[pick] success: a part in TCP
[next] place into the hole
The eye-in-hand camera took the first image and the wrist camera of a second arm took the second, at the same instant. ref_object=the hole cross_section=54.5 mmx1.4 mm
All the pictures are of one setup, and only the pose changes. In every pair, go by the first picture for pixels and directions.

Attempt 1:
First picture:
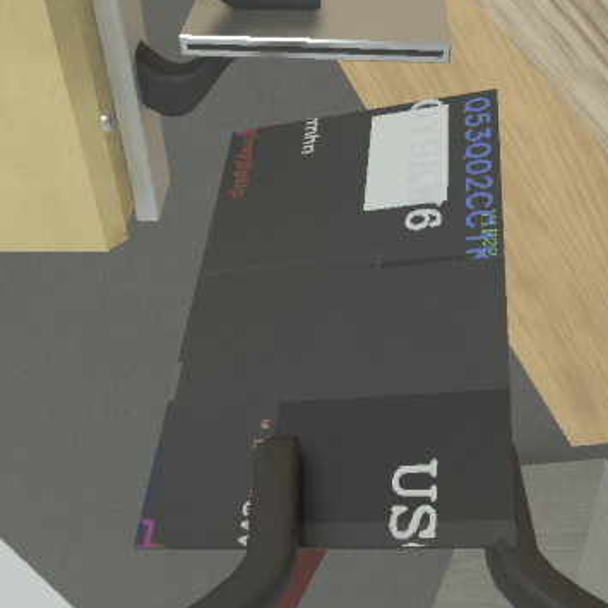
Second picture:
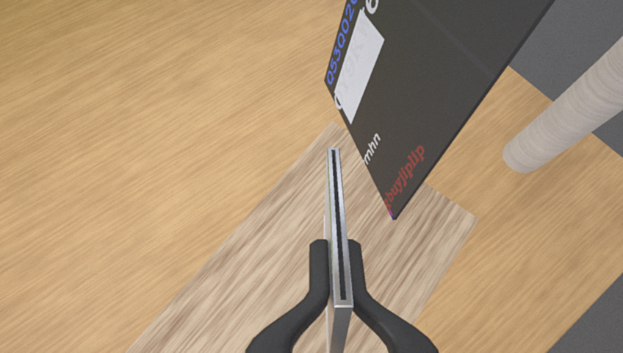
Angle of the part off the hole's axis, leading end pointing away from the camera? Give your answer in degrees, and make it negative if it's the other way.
-12.7
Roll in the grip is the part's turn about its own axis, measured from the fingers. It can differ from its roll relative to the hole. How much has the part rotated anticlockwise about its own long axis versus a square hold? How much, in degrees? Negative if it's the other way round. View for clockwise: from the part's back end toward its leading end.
16.7
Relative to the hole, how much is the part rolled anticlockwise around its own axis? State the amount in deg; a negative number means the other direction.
16.2
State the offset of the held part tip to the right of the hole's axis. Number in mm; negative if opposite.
10.2
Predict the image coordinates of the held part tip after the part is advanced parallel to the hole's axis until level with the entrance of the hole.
[360, 68]
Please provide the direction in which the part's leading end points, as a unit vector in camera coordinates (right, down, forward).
[0.08, -0.82, 0.57]
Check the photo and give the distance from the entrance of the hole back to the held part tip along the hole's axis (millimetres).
18.9 mm

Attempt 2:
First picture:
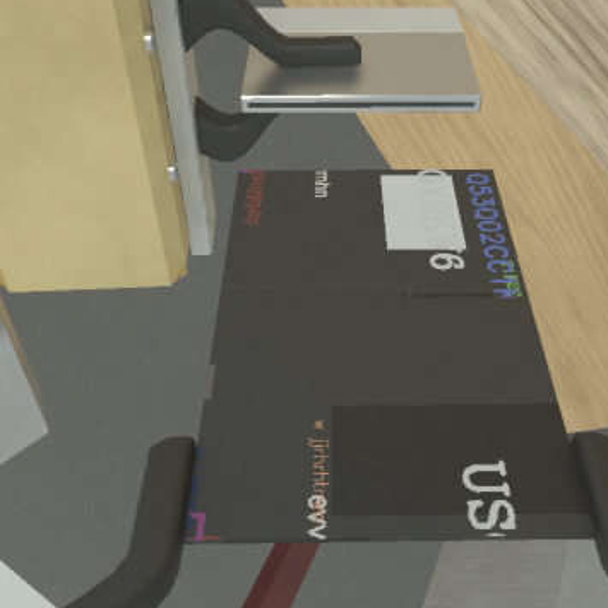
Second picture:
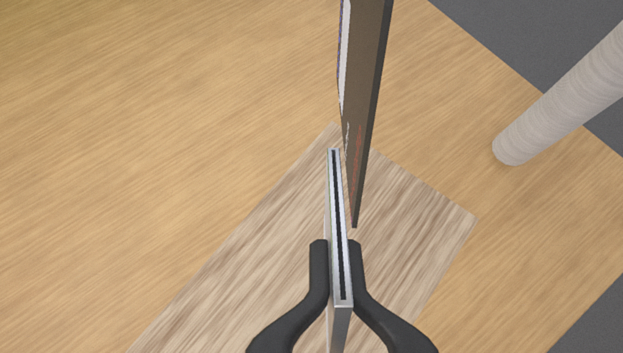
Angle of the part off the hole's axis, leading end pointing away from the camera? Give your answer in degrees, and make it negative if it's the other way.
0.0
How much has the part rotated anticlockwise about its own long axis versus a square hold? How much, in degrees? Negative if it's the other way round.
0.0
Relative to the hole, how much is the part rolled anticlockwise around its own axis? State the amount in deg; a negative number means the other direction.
0.0
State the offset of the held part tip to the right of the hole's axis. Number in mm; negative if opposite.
0.0
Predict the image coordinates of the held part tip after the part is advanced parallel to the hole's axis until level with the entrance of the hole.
[361, 104]
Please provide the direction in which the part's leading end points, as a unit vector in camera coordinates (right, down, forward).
[-0.02, -0.69, 0.73]
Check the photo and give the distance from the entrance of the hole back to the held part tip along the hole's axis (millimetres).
28.3 mm

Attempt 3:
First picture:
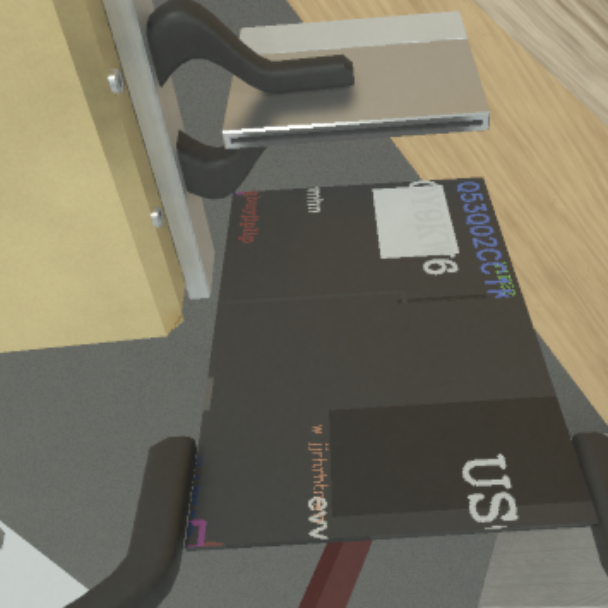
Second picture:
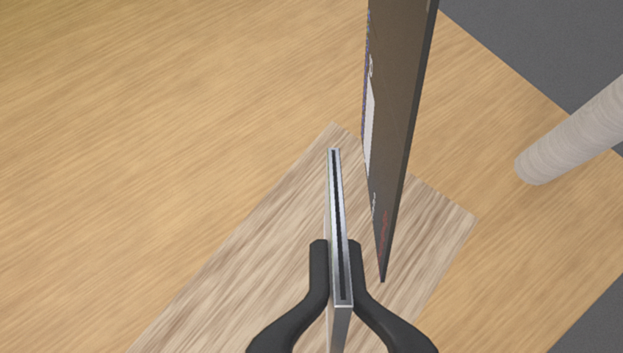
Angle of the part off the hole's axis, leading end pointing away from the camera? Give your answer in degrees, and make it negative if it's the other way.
3.3
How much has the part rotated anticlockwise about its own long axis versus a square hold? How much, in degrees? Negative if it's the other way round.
3.1
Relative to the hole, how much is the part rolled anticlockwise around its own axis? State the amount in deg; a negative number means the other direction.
-1.4
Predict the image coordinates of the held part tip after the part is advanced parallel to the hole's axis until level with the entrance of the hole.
[356, 165]
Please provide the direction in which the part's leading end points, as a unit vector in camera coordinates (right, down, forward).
[-0.04, -0.65, 0.76]
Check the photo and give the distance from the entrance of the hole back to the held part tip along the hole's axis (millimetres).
7.9 mm

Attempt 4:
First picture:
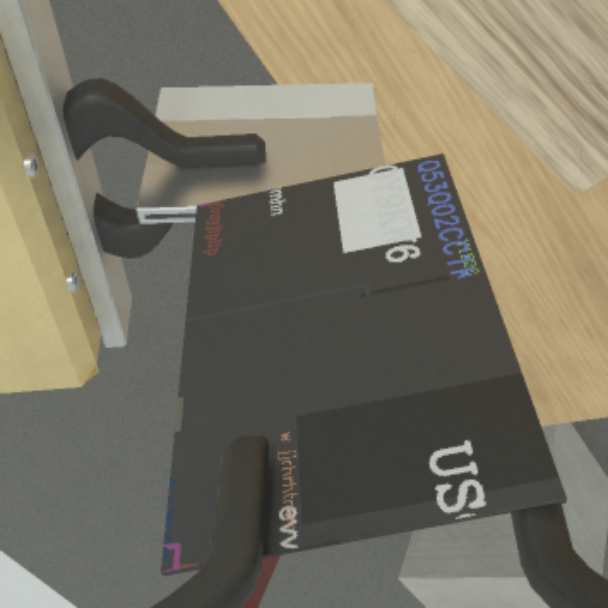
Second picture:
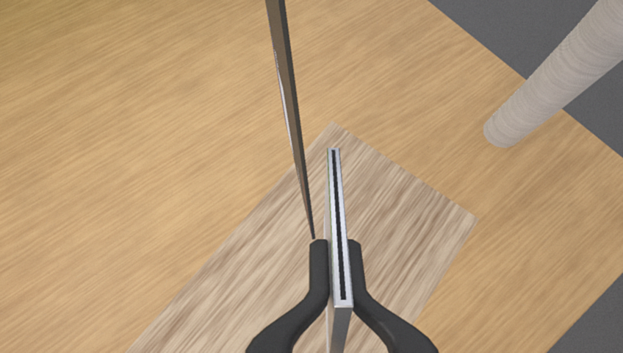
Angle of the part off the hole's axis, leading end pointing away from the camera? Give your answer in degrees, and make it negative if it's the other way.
4.8
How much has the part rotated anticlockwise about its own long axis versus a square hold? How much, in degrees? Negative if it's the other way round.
11.0
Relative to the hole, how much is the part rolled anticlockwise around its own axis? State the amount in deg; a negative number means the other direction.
10.8
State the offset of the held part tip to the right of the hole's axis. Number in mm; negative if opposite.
12.1
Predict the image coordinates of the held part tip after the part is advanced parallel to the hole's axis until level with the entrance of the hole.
[318, 169]
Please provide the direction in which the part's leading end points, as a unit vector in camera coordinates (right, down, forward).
[-0.09, -0.66, 0.74]
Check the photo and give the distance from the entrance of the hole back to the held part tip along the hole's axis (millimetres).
4.2 mm
